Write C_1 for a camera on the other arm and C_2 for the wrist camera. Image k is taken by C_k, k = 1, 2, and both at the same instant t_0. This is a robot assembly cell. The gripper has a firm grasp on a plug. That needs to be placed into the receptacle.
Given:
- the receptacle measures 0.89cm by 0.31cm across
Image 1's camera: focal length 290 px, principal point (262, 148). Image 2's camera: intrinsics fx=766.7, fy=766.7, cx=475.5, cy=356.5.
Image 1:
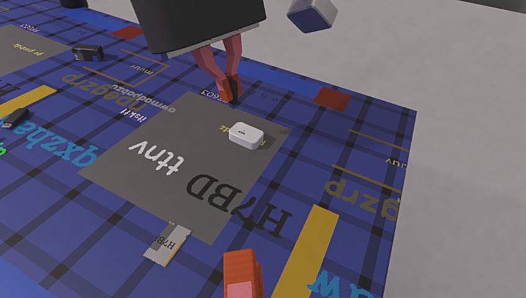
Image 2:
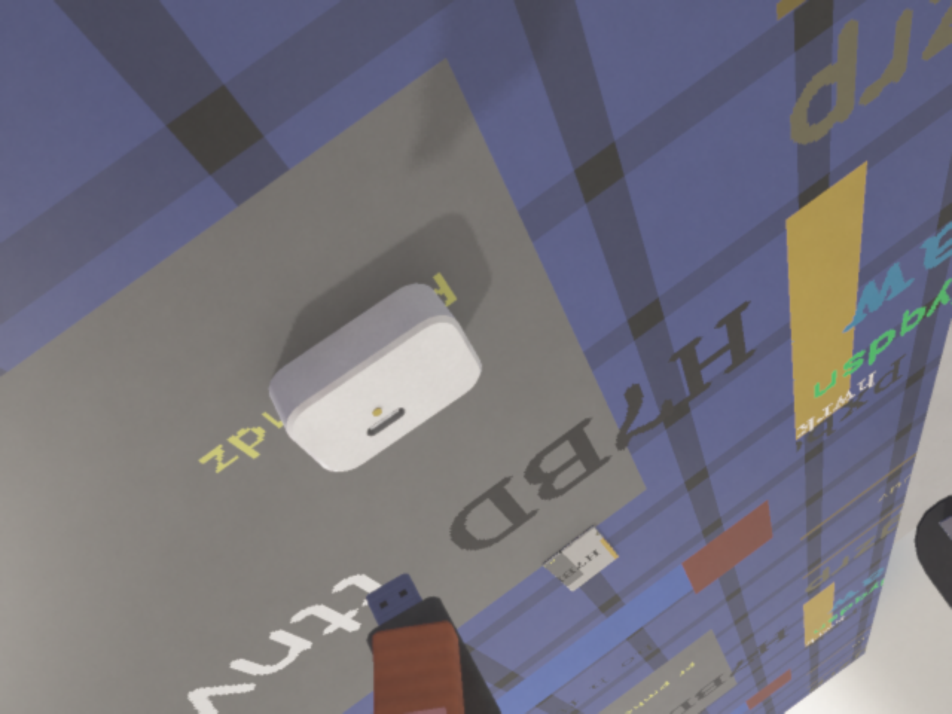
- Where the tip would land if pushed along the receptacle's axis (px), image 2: (326, 462)
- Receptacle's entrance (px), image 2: (386, 422)
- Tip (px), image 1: (231, 107)
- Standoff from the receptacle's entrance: 29 mm
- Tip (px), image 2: (387, 585)
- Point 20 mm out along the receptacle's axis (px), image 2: (430, 498)

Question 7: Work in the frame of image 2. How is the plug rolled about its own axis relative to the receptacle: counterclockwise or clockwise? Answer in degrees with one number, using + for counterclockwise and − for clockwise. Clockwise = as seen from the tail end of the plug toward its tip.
-11

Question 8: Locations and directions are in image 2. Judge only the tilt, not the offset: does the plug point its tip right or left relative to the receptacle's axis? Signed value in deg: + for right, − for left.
0
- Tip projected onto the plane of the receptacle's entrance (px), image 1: (231, 128)
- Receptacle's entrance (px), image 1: (241, 132)
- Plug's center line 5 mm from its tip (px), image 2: (399, 610)

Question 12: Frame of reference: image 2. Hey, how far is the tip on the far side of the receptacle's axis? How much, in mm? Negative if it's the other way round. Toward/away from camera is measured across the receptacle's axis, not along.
2
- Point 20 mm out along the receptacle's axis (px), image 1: (242, 118)
